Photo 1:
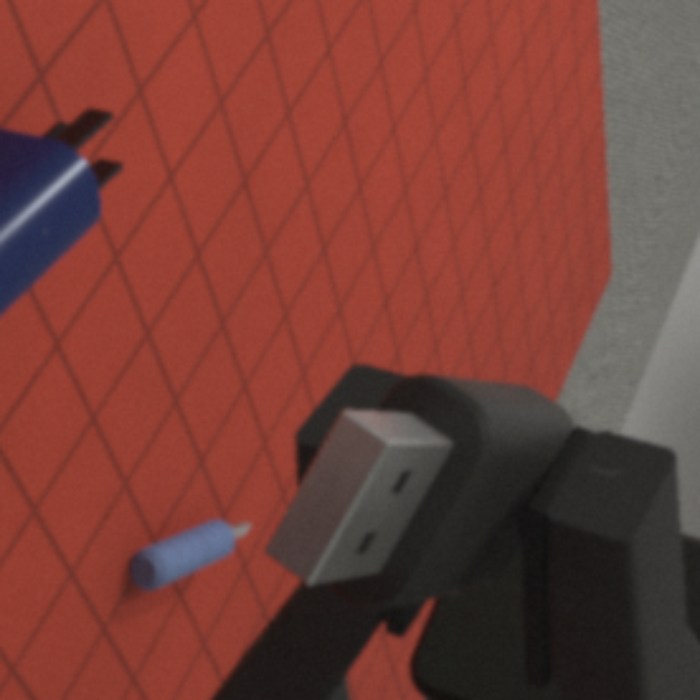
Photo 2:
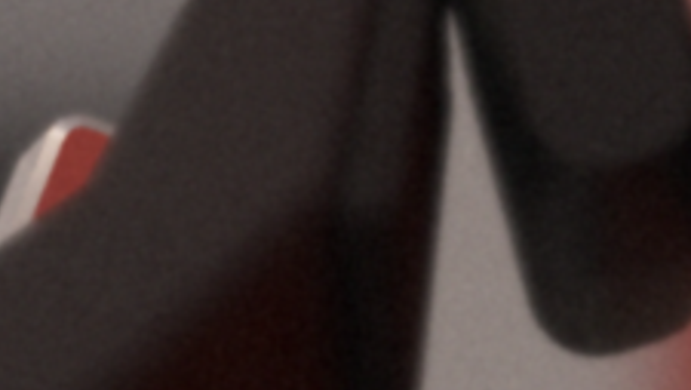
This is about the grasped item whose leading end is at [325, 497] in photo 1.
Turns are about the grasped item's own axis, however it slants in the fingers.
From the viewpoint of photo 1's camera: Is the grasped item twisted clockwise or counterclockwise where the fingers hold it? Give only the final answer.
clockwise
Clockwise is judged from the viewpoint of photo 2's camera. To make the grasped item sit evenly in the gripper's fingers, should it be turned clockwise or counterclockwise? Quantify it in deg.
clockwise, 17 degrees
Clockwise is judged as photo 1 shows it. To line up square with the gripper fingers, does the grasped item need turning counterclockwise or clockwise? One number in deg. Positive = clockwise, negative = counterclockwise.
-17
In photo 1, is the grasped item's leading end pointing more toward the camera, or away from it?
toward
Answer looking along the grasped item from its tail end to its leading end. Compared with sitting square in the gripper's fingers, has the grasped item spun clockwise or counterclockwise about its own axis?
counterclockwise
